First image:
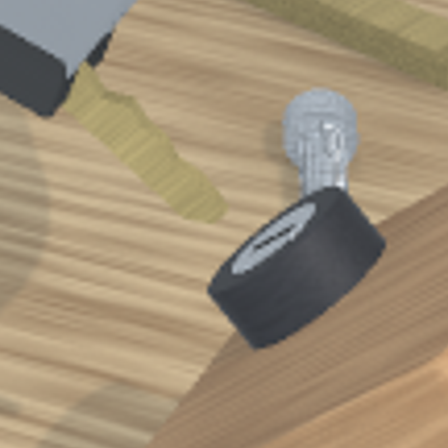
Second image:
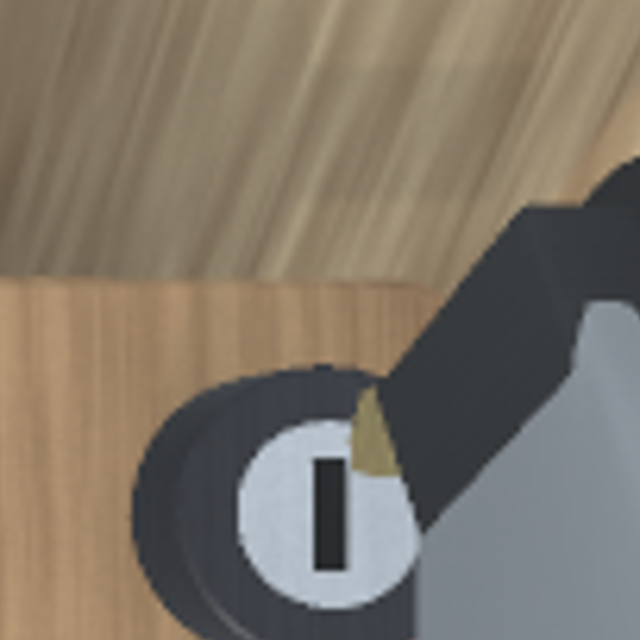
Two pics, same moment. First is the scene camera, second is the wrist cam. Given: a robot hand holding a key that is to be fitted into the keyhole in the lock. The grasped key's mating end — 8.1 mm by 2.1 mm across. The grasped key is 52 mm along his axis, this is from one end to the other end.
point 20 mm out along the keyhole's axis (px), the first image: (179, 122)
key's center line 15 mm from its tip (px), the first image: (139, 139)
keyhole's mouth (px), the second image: (330, 514)
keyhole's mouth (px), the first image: (273, 238)
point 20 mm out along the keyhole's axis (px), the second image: (475, 508)
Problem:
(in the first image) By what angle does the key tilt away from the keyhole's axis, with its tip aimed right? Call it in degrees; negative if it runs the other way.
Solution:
8
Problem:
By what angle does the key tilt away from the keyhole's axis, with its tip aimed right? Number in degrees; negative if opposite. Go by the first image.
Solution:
8
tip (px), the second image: (365, 454)
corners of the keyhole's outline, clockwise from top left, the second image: (311, 457), (346, 457), (349, 571), (314, 571)
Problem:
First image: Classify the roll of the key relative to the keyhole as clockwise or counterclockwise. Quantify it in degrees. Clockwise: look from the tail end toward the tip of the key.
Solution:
1° counterclockwise
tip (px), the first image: (221, 215)
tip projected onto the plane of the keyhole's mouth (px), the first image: (250, 251)
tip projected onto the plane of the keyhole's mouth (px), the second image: (324, 458)
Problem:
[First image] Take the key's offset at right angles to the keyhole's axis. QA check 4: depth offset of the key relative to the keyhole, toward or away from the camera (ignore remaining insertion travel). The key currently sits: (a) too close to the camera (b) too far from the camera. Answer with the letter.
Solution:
b
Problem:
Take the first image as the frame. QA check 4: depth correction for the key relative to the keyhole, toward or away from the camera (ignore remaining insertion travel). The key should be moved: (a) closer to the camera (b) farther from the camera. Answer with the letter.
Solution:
a
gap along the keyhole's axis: 6.3 mm
